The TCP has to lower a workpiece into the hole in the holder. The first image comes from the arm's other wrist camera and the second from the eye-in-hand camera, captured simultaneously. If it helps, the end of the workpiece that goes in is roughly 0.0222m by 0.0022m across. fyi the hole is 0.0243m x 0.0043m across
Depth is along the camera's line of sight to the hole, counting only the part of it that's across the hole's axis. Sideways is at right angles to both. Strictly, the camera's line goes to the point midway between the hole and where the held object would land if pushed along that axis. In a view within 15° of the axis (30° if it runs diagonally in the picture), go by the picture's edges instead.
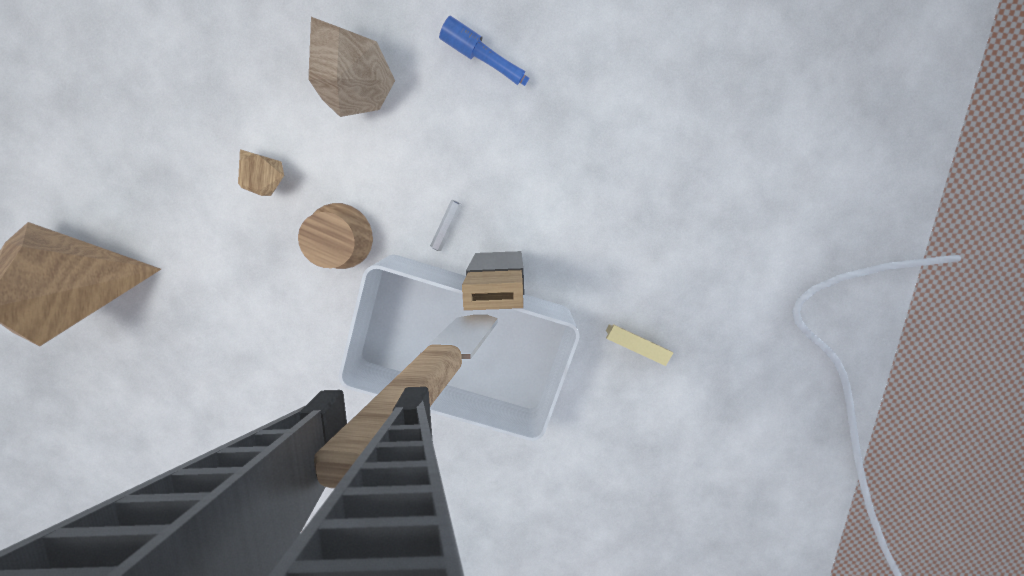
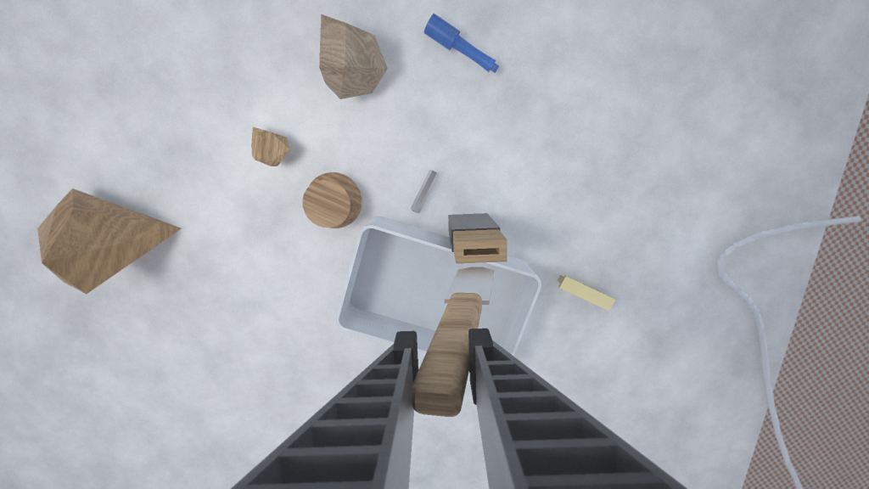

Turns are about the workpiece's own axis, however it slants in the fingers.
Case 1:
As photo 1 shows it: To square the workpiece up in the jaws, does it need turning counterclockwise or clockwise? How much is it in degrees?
0.0 degrees

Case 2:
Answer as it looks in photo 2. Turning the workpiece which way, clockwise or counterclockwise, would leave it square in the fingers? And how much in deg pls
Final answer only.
0.0 degrees
